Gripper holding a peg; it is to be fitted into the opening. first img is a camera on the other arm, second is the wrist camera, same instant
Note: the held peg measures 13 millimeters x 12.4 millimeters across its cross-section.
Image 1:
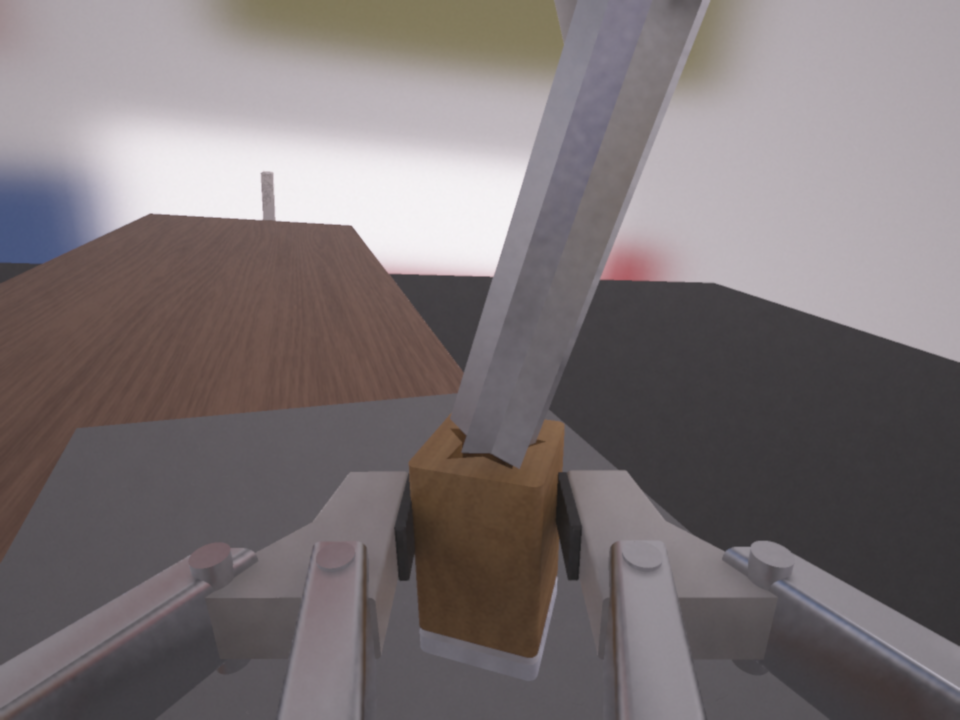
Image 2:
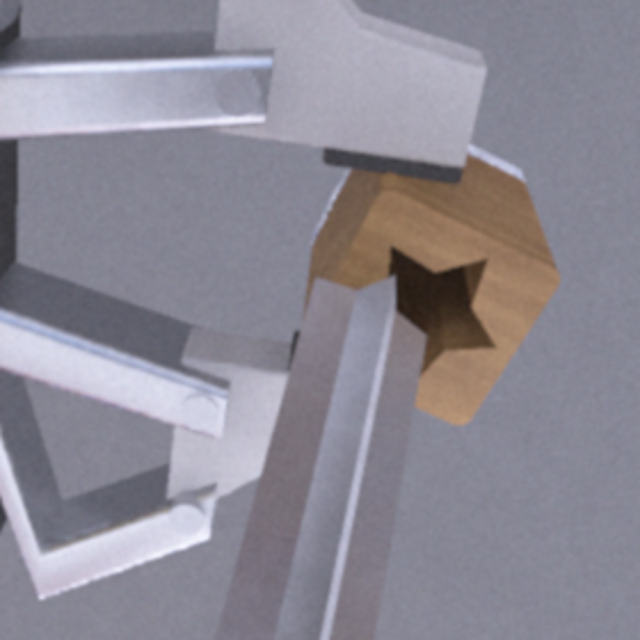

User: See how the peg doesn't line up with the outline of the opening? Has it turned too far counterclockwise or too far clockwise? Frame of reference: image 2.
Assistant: counterclockwise
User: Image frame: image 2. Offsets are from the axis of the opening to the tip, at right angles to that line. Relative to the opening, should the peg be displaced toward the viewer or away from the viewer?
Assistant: Away from the viewer
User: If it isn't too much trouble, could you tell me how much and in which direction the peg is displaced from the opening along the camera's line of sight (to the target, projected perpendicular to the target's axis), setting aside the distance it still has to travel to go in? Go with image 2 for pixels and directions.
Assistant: 2 mm toward the camera
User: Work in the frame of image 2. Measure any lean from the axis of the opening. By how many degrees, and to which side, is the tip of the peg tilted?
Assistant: 9° to the right
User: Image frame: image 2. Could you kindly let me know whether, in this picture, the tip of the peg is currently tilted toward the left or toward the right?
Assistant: The tip is tilted toward the right.
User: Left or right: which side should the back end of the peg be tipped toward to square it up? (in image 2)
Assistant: Right
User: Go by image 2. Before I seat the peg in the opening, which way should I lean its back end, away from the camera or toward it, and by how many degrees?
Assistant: Toward the camera, by 15 degrees.
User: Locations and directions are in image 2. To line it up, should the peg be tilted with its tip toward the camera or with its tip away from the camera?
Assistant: Tilt it 15° with its tip away from the camera.
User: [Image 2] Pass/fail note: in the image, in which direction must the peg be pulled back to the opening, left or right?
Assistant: Right
